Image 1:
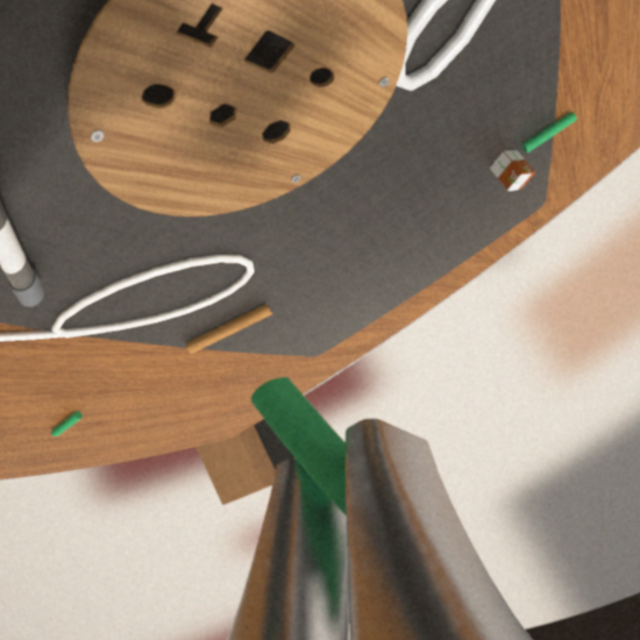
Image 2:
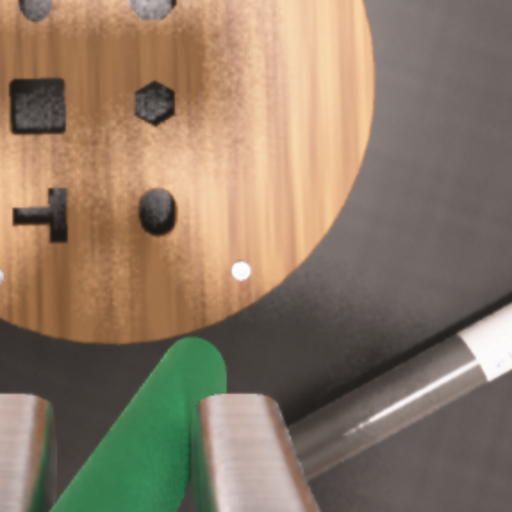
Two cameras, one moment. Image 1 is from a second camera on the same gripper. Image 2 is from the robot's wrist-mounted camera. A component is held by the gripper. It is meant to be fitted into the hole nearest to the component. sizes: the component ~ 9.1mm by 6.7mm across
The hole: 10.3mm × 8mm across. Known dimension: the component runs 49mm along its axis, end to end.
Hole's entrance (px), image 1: [158, 96]
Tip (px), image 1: [270, 390]
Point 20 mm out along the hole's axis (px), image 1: [173, 142]
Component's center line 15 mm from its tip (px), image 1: [321, 451]
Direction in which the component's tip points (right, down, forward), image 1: [-0.65, -0.56, 0.52]
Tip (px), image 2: [195, 380]
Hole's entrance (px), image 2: [158, 213]
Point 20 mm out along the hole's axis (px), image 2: [162, 234]
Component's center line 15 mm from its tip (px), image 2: [157, 445]
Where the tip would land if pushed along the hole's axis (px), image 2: [159, 214]
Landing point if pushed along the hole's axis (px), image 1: [157, 97]
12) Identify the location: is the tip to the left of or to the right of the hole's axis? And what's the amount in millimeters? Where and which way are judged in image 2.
0.2 mm right
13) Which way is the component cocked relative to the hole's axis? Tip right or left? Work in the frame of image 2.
Right
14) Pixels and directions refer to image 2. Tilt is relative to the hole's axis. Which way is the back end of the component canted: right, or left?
It's canted left.
